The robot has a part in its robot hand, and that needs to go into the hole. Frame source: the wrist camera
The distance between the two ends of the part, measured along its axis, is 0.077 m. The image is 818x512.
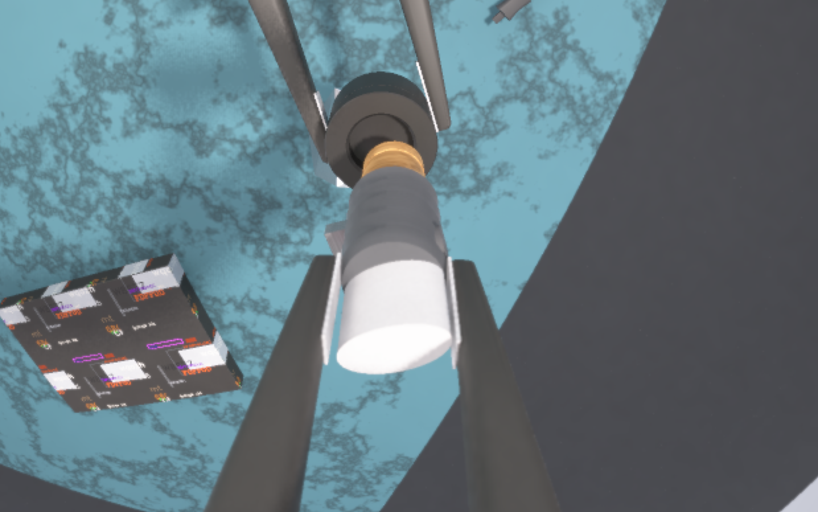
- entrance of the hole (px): [381, 146]
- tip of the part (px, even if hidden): [393, 163]
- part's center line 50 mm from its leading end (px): [393, 261]
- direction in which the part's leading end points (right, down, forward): [0.00, -0.49, 0.87]
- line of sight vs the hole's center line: 23 degrees
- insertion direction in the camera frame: [-0.03, -0.49, 0.87]
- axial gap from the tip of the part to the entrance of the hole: 0.67 cm
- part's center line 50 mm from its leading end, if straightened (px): [400, 261]
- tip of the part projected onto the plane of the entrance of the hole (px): [392, 154]
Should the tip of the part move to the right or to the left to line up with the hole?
left
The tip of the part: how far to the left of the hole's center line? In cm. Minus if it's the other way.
-0.35
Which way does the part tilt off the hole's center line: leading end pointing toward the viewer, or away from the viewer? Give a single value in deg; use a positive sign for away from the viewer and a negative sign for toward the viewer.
0
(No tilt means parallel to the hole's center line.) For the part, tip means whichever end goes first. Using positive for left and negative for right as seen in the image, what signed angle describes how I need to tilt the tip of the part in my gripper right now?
2°
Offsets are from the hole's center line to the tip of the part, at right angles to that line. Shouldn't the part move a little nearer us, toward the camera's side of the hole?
Yes
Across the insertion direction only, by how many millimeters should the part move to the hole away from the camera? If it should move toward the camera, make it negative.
-2.7 mm
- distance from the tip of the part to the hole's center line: 0.45 cm
